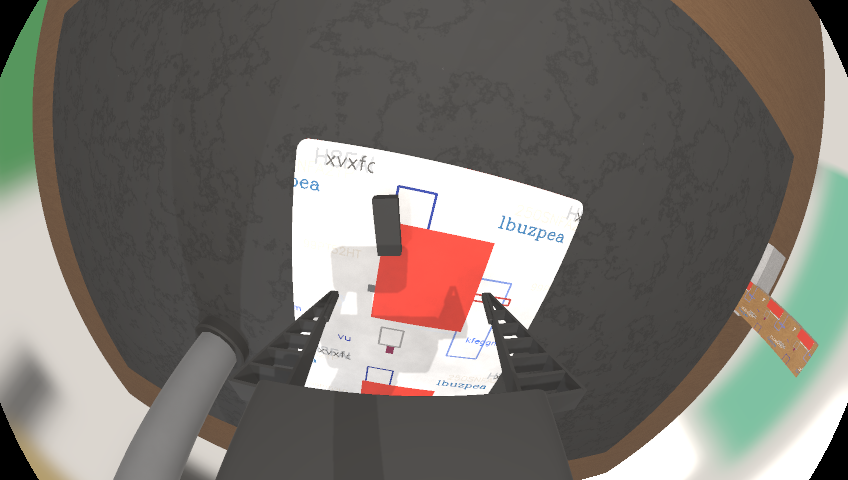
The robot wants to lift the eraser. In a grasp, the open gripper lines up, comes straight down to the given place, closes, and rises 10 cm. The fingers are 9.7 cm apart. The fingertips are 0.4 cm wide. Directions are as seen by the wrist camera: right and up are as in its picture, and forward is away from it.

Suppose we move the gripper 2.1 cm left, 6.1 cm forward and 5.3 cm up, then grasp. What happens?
It's held firmly, and lifts cleanly.

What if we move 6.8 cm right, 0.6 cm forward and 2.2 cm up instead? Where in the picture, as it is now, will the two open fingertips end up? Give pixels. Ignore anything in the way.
(438, 261) and (568, 260)

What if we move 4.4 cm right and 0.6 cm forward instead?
(403, 292) and (538, 290)
